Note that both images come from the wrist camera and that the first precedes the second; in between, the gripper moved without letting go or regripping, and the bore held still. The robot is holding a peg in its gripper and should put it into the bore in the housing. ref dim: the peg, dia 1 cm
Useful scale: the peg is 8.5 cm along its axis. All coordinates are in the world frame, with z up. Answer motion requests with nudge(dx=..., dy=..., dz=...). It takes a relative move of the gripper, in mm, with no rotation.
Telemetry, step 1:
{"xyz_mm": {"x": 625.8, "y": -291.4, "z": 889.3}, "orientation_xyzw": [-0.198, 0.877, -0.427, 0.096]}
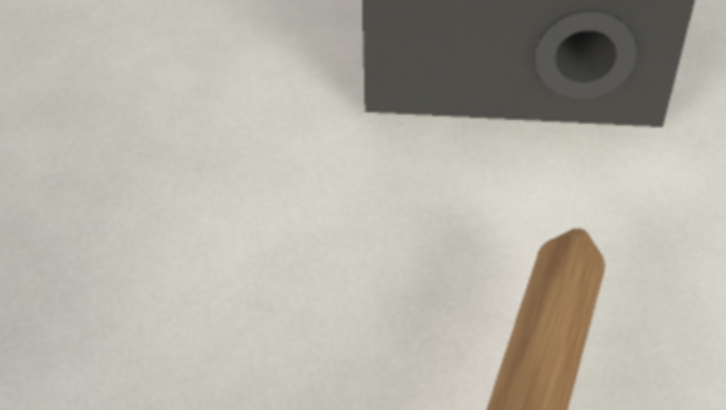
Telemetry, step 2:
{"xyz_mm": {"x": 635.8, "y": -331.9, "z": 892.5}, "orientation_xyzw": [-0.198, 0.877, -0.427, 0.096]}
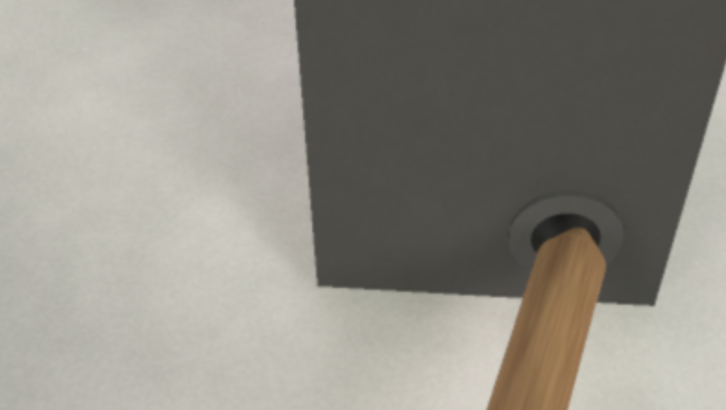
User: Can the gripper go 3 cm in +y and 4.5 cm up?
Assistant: nudge(dx=0.0, dy=30.0, dz=45.0)

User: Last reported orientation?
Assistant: [-0.198, 0.877, -0.427, 0.096]
